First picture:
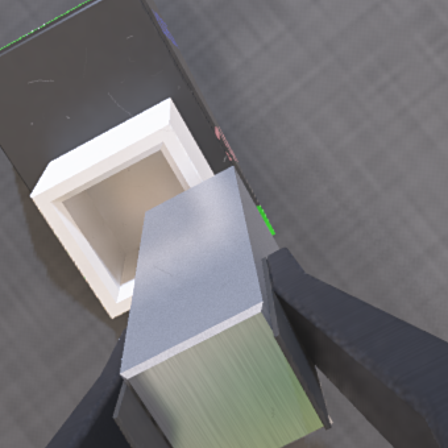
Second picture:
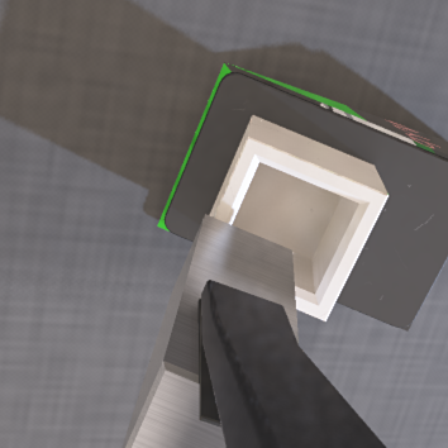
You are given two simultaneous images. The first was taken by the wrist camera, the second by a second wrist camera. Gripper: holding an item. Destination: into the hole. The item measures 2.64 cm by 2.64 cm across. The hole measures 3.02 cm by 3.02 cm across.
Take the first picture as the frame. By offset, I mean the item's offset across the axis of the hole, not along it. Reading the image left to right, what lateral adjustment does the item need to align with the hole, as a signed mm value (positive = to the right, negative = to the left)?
-19.8 mm
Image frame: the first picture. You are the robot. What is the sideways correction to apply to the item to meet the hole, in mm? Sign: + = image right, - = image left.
-19.8 mm
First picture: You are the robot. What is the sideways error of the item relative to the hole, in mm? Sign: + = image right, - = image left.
+19.8 mm
